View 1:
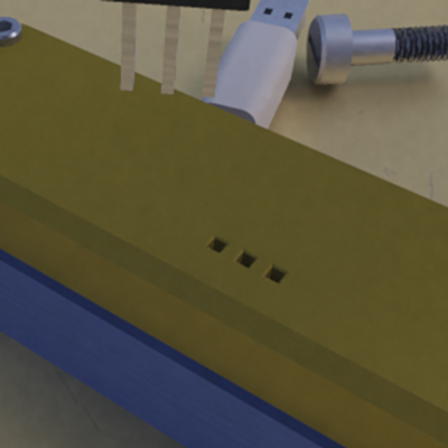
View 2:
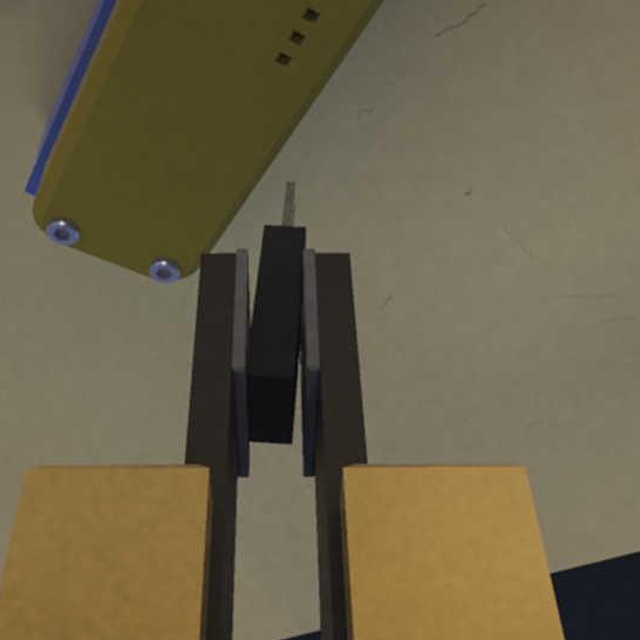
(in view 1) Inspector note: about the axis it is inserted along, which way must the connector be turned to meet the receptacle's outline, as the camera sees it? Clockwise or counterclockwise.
clockwise

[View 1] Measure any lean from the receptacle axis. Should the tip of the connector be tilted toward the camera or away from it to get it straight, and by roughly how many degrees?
Away from the camera, 2°

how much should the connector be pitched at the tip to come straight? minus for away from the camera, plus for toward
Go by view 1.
-2°

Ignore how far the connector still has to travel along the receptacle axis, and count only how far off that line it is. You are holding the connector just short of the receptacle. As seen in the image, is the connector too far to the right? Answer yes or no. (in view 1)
No
